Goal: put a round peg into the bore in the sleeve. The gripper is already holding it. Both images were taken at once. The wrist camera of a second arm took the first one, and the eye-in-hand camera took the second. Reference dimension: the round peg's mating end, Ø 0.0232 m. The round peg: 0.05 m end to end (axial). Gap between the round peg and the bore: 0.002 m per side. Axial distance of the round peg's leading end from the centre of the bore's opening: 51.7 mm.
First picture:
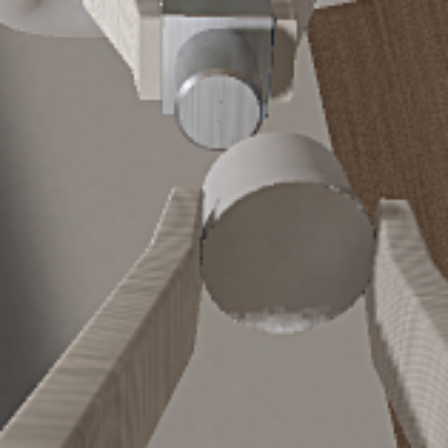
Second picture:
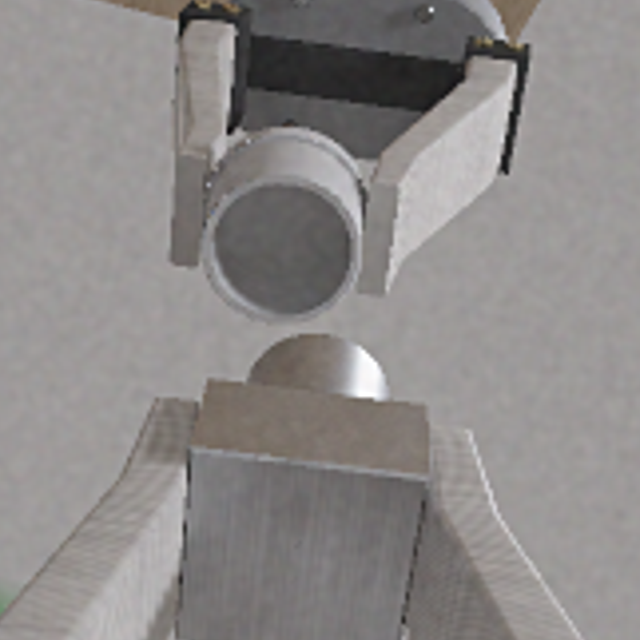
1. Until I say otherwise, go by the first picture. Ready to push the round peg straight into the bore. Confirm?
No. Tilt the round peg's back end 2 degrees left, pivoting on its tip. Shift the round peg 8 mm right and 2 mm towards the camera. Then push it straight in.
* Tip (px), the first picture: x=219, y=113
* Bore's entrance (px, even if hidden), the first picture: x=274, y=198
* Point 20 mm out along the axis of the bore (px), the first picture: x=264, y=156
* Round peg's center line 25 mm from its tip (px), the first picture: x=216, y=74
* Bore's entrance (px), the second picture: x=281, y=251
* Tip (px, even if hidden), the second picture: x=316, y=395
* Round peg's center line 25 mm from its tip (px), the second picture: x=307, y=470
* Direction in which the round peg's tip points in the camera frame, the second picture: [0.09, -0.48, 0.87]
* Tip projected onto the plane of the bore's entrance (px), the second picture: x=320, y=272
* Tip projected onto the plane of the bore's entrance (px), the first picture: x=236, y=212
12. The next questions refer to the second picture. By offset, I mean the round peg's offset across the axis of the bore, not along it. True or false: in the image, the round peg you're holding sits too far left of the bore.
False
